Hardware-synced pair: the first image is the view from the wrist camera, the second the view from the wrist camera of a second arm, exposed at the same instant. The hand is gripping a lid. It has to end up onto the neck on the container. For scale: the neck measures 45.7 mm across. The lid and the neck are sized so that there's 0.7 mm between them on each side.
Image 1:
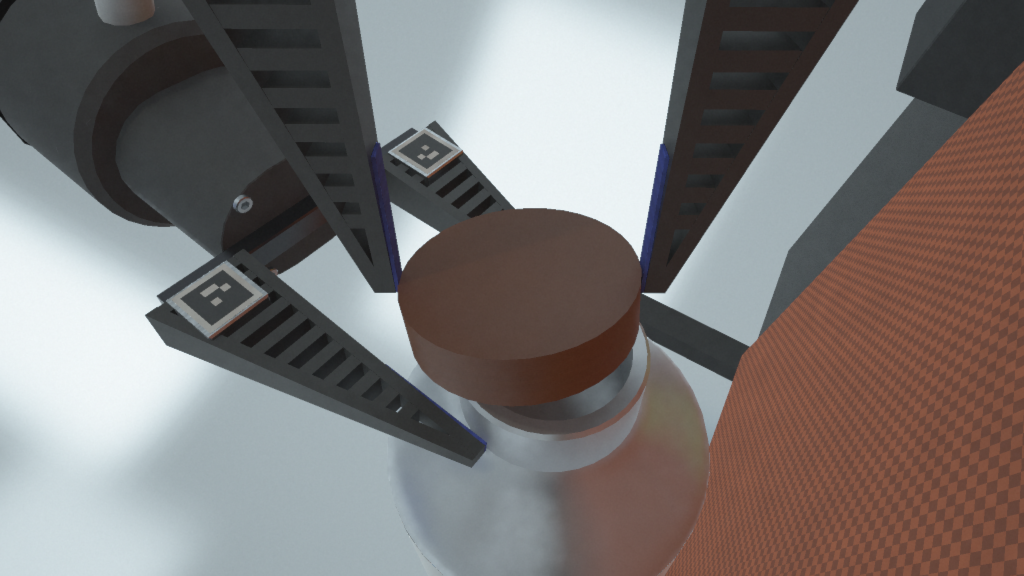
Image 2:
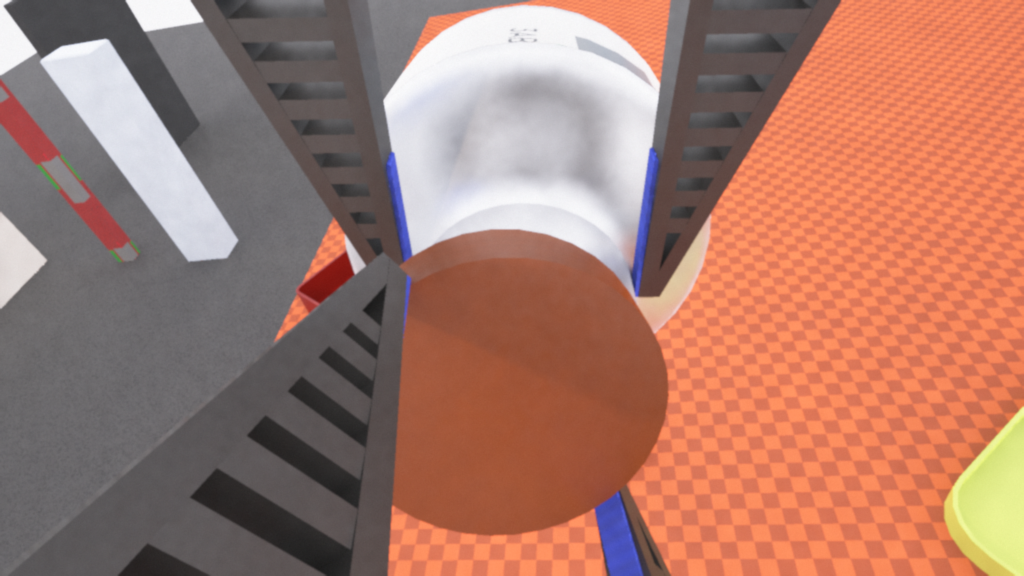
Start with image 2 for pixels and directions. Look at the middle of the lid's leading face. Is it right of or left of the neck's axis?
Left

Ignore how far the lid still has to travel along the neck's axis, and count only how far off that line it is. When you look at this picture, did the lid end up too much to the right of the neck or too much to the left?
left

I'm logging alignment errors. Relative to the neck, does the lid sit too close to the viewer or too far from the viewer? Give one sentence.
It sits too close to the viewer.

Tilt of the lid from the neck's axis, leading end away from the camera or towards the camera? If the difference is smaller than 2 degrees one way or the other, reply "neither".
Away

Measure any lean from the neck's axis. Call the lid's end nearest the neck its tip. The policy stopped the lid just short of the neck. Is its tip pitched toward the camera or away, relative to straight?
Its tip is pitched away from the camera.

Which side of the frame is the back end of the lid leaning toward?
Right

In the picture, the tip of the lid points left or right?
left

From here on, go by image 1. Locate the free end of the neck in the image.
(551, 346)

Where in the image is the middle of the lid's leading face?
(523, 317)

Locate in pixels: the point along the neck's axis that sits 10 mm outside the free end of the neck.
(552, 320)

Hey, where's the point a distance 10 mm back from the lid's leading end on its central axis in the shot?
(519, 281)

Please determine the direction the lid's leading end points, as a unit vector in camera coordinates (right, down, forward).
[0.09, 0.78, 0.62]

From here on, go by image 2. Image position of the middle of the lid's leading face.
(502, 367)

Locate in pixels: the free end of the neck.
(523, 351)

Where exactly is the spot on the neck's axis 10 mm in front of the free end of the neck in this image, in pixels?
(522, 388)

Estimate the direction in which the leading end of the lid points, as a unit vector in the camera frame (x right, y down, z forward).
[-0.09, -0.39, 0.91]

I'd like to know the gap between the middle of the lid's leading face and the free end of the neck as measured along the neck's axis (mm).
10.5

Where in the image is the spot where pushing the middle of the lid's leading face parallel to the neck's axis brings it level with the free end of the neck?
(504, 328)

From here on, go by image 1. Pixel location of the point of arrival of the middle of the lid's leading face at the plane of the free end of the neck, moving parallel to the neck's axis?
(523, 344)
